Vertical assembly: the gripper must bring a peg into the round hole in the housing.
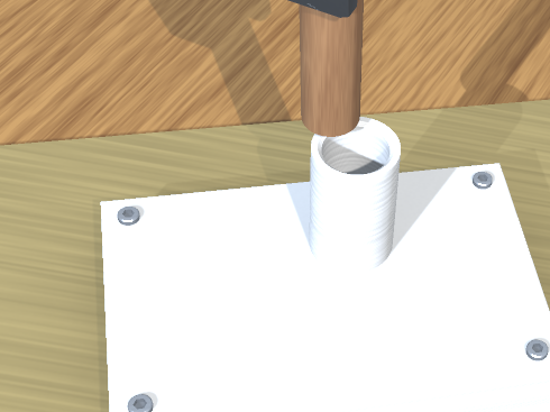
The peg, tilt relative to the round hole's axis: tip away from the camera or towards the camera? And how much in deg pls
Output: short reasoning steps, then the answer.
If it were straight, the peg would be seen about 46° from end-on
It's seen about 44° from end-on
Its back end leans 46 - 44 = 2° towards the camera, so its tip points away from the camera
=> 2 degrees away
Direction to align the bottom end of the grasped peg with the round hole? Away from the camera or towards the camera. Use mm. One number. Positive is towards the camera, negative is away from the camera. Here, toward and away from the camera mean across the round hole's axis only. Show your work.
Tip at (330, 119), round hole at (356, 147)
Gap along the axis ≈ 2.0 mm
Pushed straight in, it lands at (330, 126)
Its miss has a component of 19.4 px away from the camera
Scale that way ≈ 3.55 px/mm
Offset = 19.4 / 3.55 = 5.5 mm
=> 5.5
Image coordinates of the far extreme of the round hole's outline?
(356, 123)
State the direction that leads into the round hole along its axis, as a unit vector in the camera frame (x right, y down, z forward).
[-0.14, 0.70, 0.70]
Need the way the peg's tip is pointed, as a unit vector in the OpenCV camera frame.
[-0.12, 0.67, 0.73]
